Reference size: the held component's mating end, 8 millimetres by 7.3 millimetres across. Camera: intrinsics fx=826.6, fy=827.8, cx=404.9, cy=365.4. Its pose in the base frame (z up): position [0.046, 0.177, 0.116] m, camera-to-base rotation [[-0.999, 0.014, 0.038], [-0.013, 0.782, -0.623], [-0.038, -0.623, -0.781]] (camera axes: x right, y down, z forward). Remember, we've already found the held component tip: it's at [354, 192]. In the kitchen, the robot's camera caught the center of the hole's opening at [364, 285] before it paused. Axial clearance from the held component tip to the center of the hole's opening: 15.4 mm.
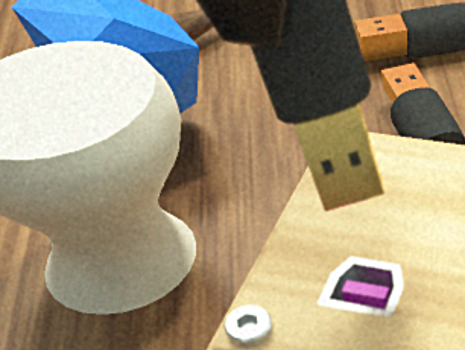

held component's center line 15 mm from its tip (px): [317, 80]
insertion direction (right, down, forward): [0.04, 0.62, 0.78]
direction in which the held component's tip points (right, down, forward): [0.27, 0.78, 0.57]
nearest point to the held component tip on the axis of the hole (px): [355, 202]
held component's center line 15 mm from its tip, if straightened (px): [343, 91]
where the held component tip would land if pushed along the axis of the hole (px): [363, 276]
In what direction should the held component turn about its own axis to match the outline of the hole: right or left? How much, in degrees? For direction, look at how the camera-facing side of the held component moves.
left, 22°
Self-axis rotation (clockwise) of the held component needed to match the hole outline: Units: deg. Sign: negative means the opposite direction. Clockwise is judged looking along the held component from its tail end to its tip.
22
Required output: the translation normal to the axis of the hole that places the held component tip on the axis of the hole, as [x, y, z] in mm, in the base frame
[-0.3, 1.9, 0.0]
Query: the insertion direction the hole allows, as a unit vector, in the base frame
[0.00, 0.00, -1.00]
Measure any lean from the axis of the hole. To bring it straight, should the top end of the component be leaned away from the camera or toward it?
Lean it 17 degrees toward the camera.
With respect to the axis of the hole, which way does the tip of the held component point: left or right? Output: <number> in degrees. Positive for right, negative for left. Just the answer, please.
12
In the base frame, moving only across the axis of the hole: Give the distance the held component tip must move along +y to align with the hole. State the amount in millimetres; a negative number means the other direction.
2
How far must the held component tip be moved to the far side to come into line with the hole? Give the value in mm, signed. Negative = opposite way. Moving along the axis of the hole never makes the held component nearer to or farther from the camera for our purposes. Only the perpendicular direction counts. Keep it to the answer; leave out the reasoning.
-2
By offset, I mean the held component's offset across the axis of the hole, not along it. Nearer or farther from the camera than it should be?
farther
